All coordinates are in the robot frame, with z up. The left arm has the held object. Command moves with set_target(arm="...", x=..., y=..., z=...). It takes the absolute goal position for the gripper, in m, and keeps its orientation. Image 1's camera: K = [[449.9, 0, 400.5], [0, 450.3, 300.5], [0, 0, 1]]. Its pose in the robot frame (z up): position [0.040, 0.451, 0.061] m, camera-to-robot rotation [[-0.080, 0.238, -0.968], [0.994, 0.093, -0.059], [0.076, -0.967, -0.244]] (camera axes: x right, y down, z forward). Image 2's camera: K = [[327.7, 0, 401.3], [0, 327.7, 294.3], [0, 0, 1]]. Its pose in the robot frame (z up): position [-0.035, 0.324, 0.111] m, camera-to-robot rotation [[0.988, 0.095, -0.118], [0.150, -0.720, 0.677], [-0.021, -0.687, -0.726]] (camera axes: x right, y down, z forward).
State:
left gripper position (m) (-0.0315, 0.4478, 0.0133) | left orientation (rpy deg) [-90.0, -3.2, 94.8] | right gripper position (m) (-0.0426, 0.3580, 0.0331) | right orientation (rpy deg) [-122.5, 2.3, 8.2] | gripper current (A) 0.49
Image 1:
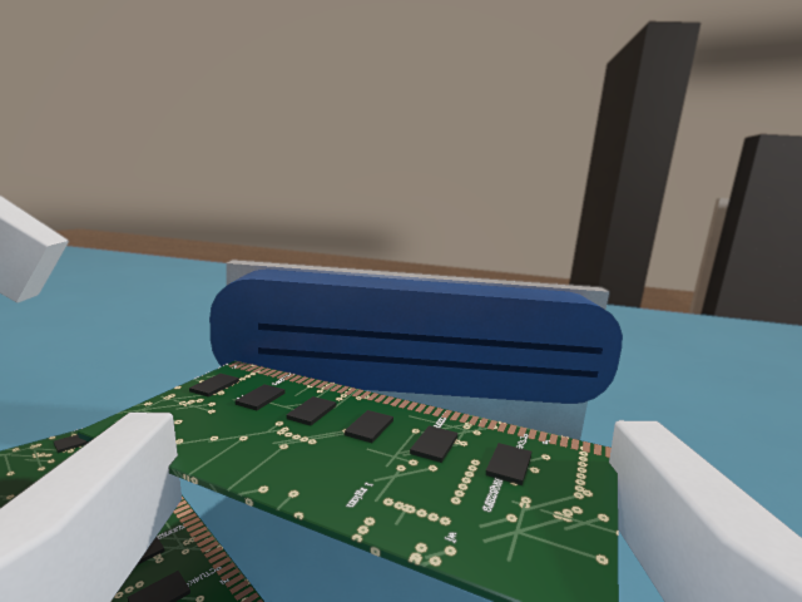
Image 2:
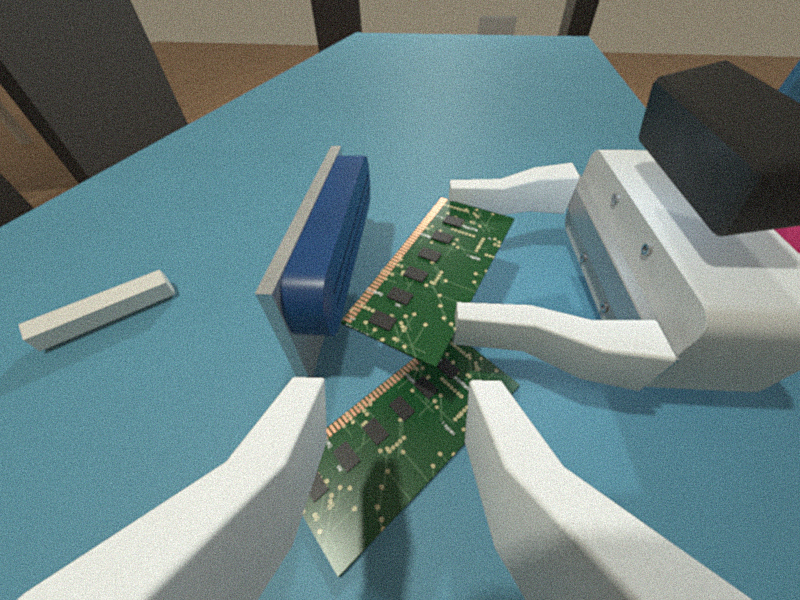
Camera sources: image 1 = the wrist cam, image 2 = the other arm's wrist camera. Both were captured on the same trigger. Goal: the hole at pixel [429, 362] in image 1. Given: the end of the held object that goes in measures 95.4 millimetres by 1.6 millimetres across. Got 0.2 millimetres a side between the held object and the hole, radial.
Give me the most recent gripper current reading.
0.49 A

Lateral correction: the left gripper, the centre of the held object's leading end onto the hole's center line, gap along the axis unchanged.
set_target(arm="left", x=-0.0324, y=0.4580, z=0.0142)
